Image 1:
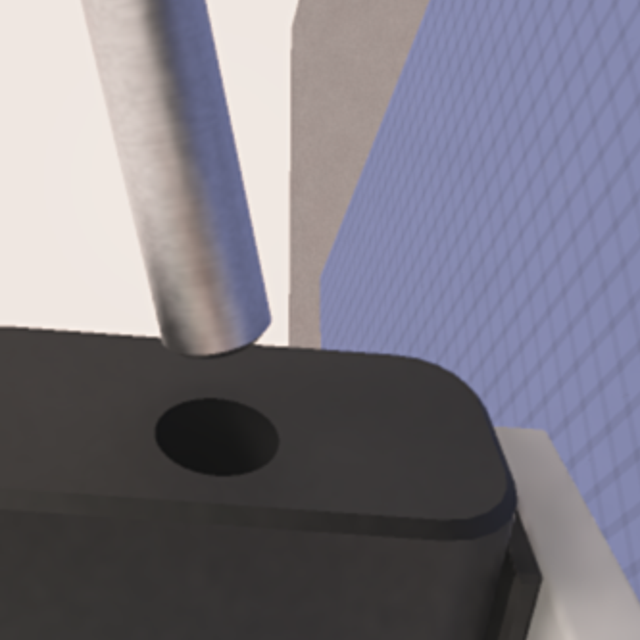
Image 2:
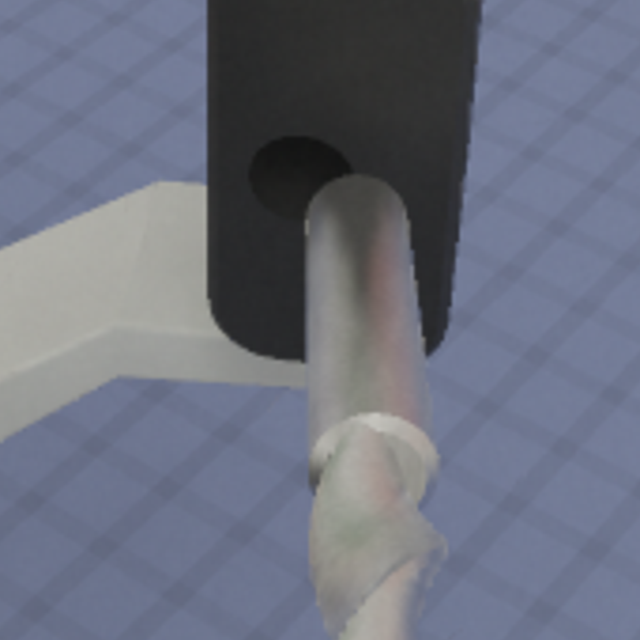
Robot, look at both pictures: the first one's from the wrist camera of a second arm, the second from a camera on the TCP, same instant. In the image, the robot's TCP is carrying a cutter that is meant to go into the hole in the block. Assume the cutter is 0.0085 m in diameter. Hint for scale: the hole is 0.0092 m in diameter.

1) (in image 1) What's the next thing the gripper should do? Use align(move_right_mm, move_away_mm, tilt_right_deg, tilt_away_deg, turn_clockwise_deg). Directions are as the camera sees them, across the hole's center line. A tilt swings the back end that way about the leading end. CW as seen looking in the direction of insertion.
align(0.6, -5.2, 17, -6, 0)
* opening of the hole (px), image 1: (216,435)
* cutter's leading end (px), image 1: (219,338)
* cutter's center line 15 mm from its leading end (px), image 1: (177,151)
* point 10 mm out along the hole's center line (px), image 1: (228,317)
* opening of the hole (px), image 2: (301,179)
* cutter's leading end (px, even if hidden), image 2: (356,219)
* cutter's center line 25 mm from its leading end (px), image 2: (364,346)
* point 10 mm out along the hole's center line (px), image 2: (285,252)
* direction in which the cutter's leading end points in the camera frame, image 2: [-0.03, -0.39, 0.92]
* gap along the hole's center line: 0.005 m
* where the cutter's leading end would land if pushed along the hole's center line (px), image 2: (362,183)
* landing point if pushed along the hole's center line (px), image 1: (213,392)
